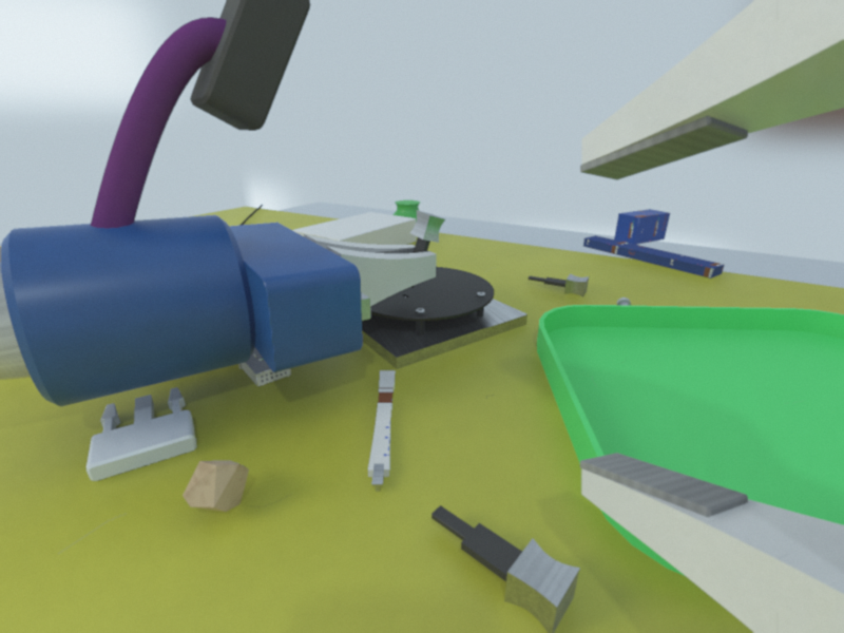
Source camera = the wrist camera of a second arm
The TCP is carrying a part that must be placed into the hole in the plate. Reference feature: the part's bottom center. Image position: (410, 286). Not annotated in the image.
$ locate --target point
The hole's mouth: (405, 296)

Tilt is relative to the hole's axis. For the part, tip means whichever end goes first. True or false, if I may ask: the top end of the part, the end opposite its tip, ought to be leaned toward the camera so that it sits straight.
True
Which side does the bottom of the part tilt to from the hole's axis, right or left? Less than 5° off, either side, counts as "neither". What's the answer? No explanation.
left
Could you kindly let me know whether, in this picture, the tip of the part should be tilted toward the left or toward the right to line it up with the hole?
The tip should be tilted toward the right.
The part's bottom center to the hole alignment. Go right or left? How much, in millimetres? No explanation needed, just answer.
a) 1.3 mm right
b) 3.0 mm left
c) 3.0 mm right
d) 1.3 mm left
b
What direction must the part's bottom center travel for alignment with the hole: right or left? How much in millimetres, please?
left, 3.0 mm
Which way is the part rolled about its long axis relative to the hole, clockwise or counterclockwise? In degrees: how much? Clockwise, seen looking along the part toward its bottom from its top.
Unclear from this view: somewhere between 47.0° clockwise and 16.0° counterclockwise. I'd look again from closer, or from another side.
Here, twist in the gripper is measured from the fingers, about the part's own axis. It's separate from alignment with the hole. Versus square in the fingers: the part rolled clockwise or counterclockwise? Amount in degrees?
Unclear from this view: somewhere between 13.0° clockwise and 50.0° counterclockwise. I'd look again from closer, or from another side.
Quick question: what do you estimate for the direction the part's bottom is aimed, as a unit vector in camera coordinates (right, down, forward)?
[-0.28, 0.92, 0.28]
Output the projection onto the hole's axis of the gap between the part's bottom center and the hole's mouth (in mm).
8.8 mm
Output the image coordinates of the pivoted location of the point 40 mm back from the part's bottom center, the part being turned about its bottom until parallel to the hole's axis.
(409, 221)
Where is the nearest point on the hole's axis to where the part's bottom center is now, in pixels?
(405, 283)
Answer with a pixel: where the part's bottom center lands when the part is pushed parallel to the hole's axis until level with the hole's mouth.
(410, 299)
